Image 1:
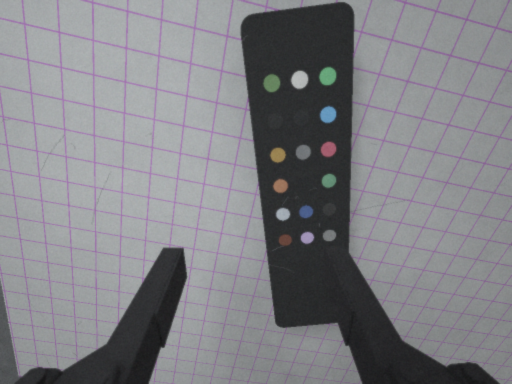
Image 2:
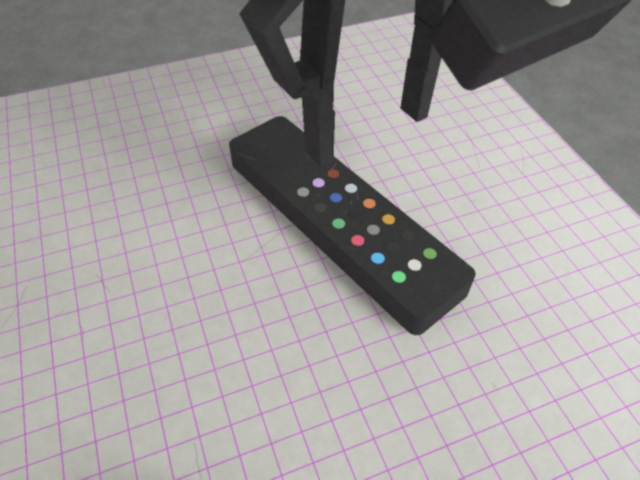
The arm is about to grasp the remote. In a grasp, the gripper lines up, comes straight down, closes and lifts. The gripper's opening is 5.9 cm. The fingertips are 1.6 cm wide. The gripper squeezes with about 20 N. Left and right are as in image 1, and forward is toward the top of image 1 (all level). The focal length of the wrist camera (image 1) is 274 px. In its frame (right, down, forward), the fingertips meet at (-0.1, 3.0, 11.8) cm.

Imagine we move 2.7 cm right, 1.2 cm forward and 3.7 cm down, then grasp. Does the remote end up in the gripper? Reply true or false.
true
